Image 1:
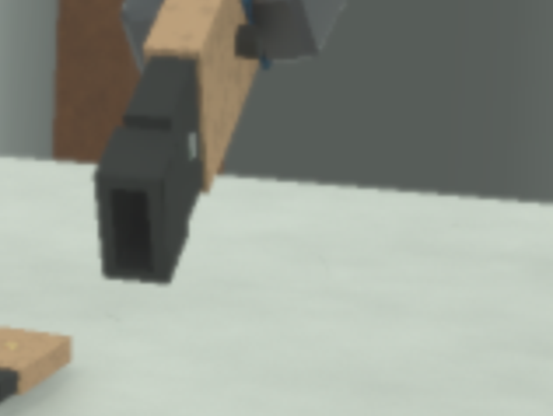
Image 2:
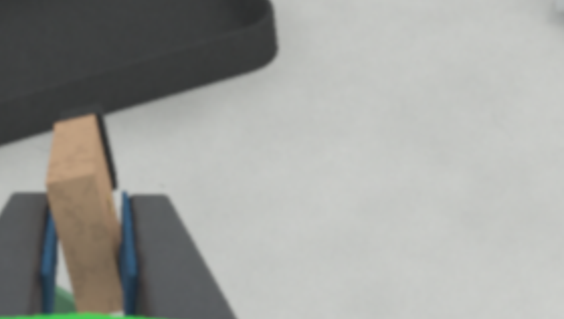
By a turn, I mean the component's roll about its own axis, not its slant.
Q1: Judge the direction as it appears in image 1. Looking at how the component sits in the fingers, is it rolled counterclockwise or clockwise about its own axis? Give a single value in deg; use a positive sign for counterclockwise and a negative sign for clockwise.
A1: -14
